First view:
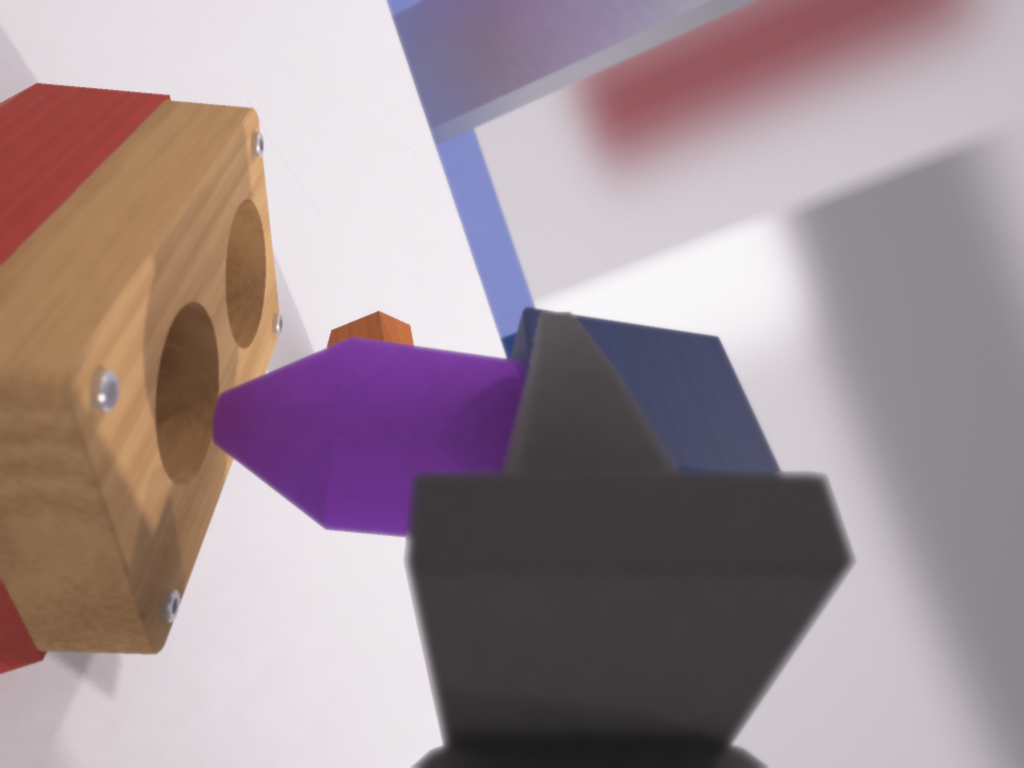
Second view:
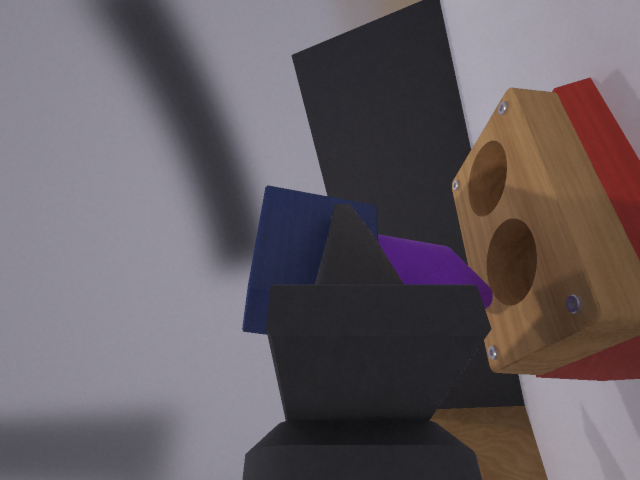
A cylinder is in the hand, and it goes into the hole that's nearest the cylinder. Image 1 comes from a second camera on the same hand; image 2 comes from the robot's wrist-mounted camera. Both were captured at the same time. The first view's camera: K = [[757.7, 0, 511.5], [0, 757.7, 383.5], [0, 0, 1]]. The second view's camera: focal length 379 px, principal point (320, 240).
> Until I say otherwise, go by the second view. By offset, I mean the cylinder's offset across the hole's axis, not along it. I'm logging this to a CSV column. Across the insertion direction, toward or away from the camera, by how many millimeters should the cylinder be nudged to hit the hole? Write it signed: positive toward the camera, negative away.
-1

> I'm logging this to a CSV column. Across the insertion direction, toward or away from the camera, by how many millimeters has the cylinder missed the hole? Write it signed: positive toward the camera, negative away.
1

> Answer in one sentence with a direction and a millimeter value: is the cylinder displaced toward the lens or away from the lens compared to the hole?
It is displaced 1 mm toward the lens.

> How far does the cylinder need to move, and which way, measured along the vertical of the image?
11 mm toward the top

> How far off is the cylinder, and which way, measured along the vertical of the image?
11 mm toward the bottom

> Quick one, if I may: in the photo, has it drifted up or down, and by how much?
Down, 11 mm

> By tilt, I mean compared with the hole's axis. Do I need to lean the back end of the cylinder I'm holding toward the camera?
No.

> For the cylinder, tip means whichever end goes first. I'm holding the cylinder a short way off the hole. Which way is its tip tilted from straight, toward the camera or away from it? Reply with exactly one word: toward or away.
away

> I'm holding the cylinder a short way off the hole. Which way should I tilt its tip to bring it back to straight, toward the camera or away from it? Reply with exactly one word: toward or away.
toward

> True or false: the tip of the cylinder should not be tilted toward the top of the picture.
False
